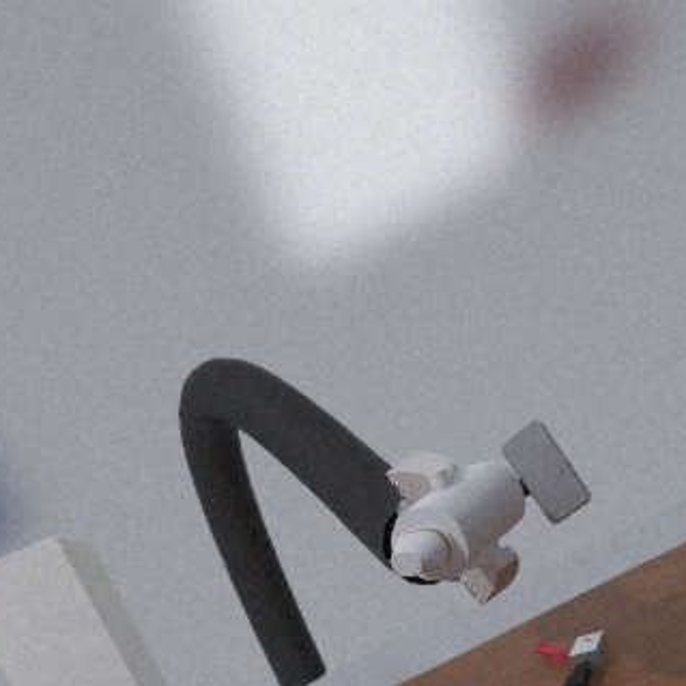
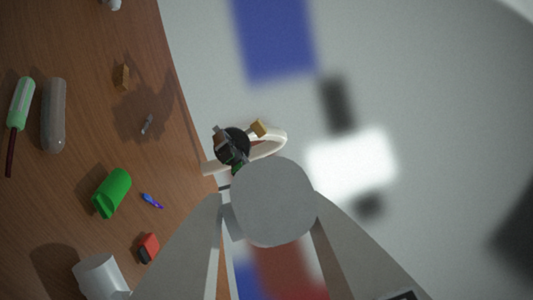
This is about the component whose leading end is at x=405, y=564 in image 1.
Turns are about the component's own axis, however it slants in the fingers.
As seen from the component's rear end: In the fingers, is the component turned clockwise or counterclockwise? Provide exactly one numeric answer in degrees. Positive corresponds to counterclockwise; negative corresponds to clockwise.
18.7

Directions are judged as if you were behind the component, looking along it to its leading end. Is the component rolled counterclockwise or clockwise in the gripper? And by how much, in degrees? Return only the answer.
18.7° counterclockwise

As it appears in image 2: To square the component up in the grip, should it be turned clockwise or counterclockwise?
Clockwise

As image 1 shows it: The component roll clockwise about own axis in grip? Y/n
Yes

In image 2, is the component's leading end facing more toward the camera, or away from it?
Away
